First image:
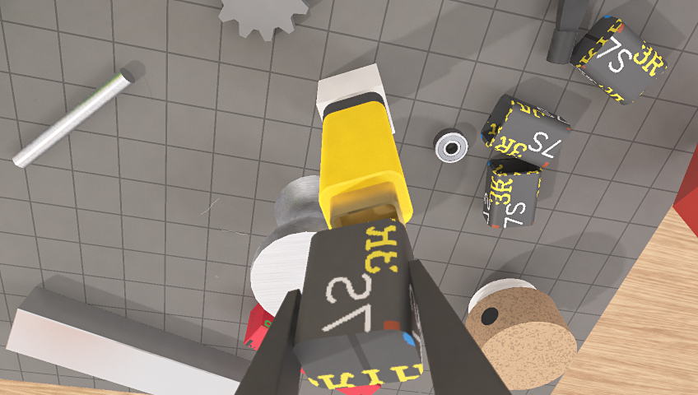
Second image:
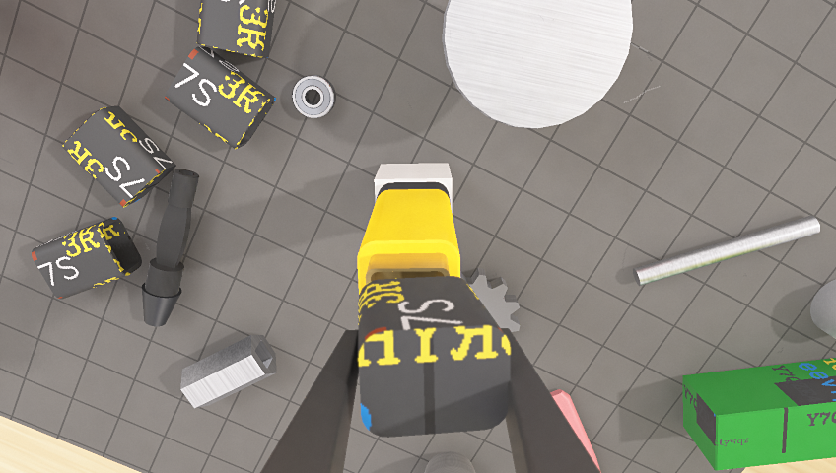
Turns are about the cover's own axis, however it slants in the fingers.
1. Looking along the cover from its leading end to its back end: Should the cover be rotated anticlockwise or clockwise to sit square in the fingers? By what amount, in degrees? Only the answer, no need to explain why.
0.4 deg anticlockwise

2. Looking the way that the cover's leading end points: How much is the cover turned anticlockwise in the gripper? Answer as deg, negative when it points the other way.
+0.4

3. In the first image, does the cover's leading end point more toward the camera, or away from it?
away
